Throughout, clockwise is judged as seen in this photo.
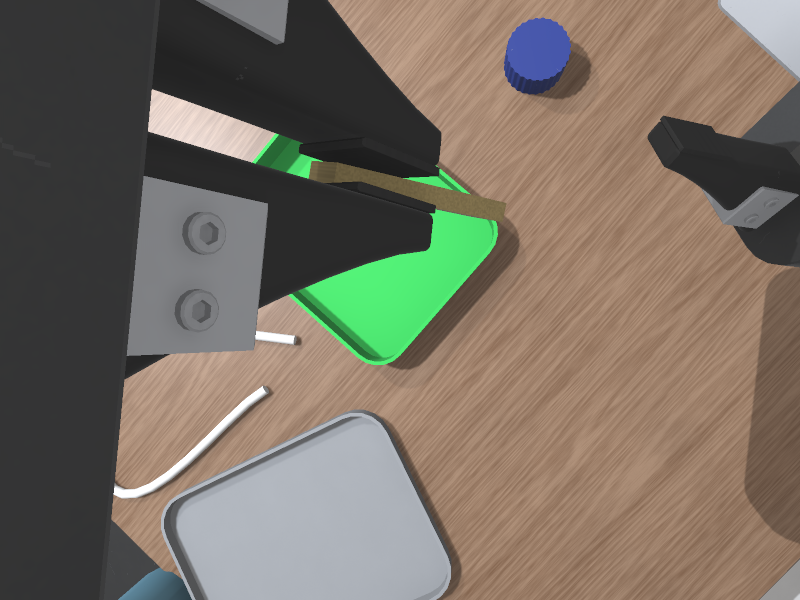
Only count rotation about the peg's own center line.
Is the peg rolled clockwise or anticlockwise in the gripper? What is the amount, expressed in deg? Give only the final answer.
Clockwise, 9°

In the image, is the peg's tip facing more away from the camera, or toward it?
Away

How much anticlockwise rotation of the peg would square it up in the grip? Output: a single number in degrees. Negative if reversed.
9
